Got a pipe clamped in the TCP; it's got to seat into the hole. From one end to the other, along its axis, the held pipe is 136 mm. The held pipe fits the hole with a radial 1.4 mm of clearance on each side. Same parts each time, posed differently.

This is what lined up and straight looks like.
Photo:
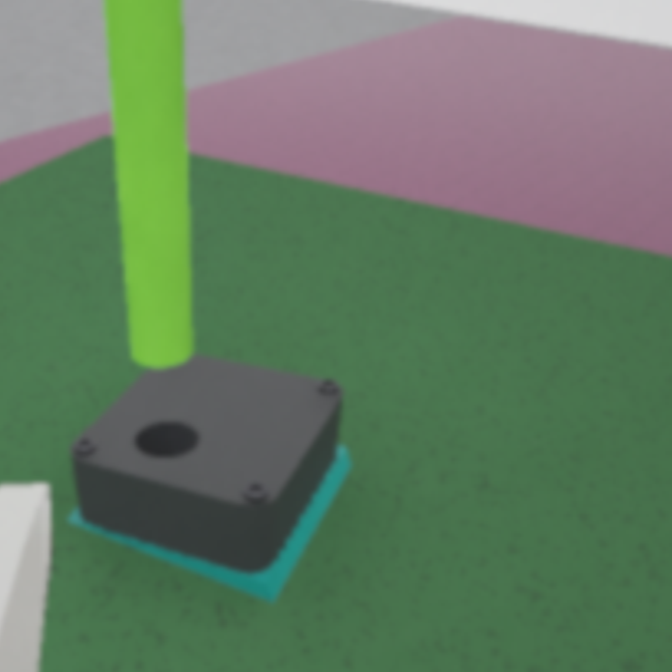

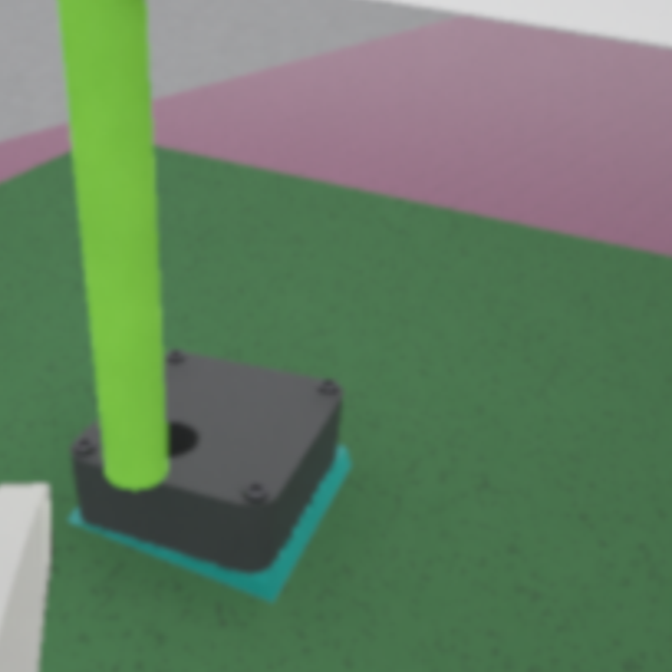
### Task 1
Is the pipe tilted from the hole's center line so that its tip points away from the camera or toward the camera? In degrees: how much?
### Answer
0 degrees

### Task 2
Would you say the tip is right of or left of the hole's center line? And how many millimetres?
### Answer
9.2 mm left

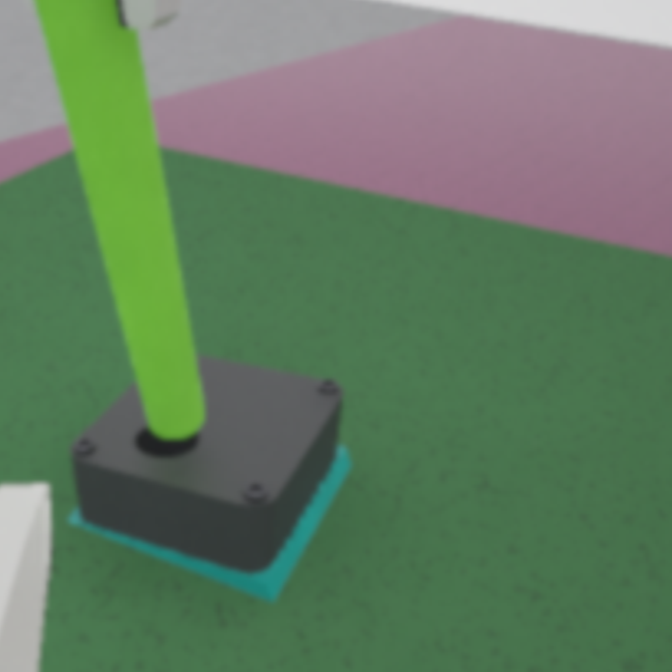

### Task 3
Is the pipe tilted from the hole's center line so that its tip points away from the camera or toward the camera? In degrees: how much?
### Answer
18 degrees away

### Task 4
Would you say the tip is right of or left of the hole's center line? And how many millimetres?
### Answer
3.2 mm right
